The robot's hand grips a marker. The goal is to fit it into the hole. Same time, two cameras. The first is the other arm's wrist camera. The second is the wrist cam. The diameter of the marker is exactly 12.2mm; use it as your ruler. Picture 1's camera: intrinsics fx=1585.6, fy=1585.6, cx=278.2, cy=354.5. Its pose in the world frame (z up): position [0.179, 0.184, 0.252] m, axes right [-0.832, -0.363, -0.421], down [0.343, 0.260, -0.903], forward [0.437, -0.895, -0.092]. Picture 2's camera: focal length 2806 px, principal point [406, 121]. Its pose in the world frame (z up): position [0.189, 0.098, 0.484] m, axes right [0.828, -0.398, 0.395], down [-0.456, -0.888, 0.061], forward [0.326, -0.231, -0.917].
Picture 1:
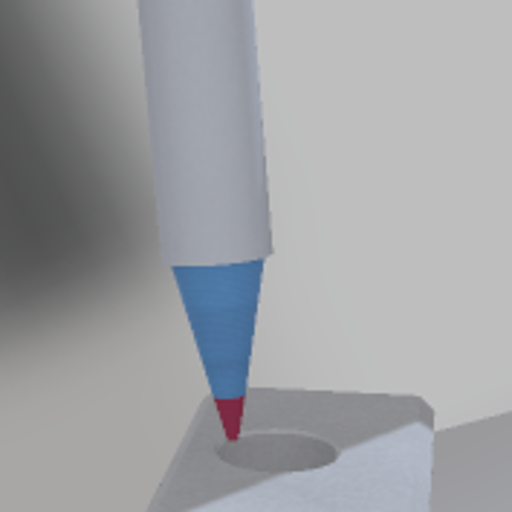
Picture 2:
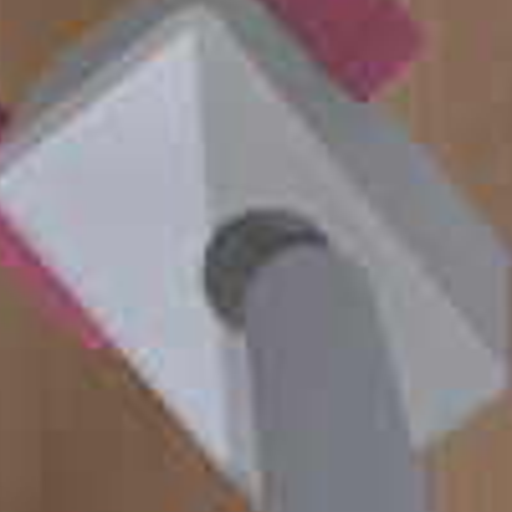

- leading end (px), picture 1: [233, 439]
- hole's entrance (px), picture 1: [277, 449]
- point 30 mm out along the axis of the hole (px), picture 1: [282, 186]
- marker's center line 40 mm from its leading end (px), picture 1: [202, 78]
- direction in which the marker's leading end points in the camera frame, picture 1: [0.08, 0.98, 0.20]
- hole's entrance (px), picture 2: [269, 276]
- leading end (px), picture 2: [298, 241]
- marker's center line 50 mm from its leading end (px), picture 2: [331, 430]
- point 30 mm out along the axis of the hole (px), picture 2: [239, 385]
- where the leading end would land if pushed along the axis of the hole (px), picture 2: [299, 237]
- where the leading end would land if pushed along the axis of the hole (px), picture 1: [233, 451]

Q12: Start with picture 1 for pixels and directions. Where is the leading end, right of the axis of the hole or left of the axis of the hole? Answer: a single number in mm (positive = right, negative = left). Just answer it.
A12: -5

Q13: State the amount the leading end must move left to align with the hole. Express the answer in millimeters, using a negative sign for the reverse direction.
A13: -5

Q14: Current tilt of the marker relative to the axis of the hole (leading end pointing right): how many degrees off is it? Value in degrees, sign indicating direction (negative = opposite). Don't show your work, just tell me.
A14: 5

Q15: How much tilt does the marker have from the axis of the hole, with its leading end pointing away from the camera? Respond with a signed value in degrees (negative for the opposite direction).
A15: -5

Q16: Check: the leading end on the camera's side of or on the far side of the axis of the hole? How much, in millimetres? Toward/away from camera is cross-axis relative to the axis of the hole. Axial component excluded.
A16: camera's side, 1 mm

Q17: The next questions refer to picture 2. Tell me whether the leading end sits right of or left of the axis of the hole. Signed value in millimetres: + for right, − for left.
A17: 2

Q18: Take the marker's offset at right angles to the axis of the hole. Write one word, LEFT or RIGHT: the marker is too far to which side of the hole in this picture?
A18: RIGHT
